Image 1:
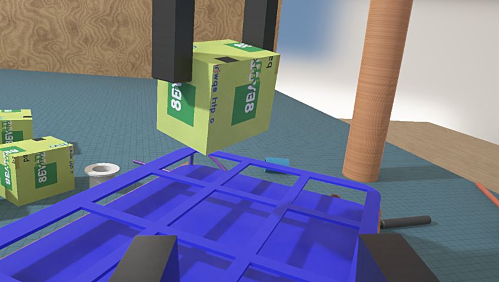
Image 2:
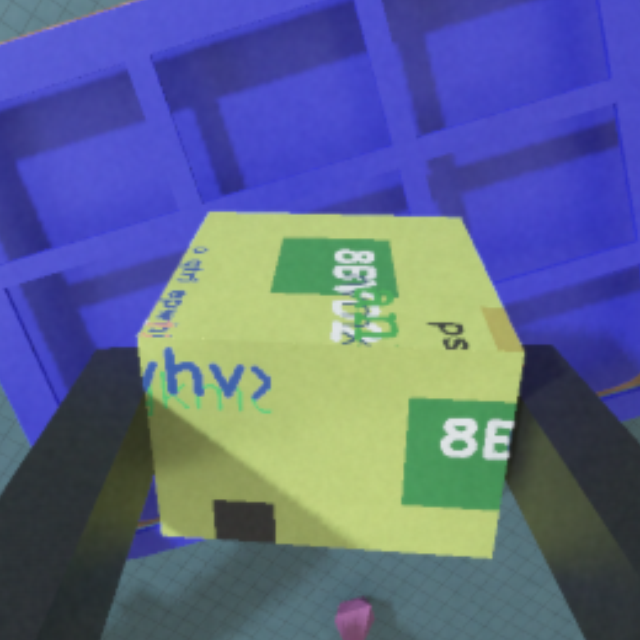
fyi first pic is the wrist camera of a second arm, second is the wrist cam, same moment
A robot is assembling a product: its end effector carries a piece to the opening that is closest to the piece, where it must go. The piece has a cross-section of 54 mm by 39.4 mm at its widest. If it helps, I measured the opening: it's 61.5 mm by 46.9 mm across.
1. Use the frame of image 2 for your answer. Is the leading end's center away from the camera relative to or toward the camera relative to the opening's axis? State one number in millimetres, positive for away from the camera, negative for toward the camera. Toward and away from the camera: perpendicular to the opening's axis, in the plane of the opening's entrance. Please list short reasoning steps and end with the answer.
Image 2: leading end at [331, 294], opening at [324, 265]
Image 1: leading end at [215, 129], opening at [226, 214]
Let g be the gap along the axis, d the offset away from image 2's camera, and s the offset to the right in image 2
s ≈ -0.2 mm
In image 2 it looks 6.8 mm out along the axis: 0.36 g + 0.93 d = 6.8
In image 1 it looks 48.8 mm out along the axis: 0.89 g - 0.2 d + 0.42 s = 48.8
Solving: g = 52.0 mm, d = -12.8 mm
So: -12.8

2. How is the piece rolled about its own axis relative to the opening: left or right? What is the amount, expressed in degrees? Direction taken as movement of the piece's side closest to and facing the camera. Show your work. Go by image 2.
Across its leading end, its midline runs from [214, 290] to [452, 298]
Matched to the opening, that would run from [221, 319] to [450, 267]
So it's rolled about 17° right
So: right, 17 deg

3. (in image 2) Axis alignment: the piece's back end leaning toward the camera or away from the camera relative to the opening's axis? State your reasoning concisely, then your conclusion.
Leading end at [331, 294]
30 mm back along its center line: [327, 380]
If it were straight, that would be at [348, 362]
The difference has a component of 14.1 px away from the camera
At about 5.03 px/mm, that's 14.1 / 5.03 = 2.8 mm
Its back end leans asin(2.8 / 30) = 5° that way, so its leading end points toward the camera
So: away

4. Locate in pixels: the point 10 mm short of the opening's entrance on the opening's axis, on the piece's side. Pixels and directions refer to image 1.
[228, 199]

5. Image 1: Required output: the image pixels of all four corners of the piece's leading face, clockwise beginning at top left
[156, 128], [221, 109], [268, 129], [205, 155]

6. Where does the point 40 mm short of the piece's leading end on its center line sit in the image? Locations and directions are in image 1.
[221, 63]

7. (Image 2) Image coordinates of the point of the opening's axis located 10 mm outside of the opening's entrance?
[327, 276]

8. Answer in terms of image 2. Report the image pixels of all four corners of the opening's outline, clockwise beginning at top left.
[210, 225], [399, 168], [434, 302], [255, 354]

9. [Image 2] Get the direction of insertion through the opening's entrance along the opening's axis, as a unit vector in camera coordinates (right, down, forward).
[-0.04, -0.24, 0.97]

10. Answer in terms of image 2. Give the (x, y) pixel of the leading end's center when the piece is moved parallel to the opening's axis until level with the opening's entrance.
[315, 227]

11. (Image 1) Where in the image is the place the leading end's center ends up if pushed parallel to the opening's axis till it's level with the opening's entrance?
[208, 209]

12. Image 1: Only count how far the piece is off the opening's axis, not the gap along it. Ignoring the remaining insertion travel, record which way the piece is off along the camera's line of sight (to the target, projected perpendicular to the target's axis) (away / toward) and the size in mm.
Away, 5.8 mm

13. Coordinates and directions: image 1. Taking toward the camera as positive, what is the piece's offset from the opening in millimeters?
-5.8 mm
